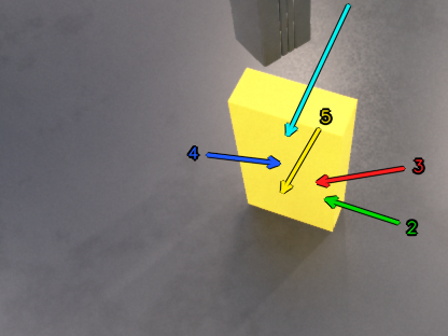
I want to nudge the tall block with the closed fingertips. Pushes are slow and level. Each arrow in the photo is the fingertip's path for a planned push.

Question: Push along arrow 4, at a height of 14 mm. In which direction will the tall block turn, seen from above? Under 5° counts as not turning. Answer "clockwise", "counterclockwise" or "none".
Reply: clockwise
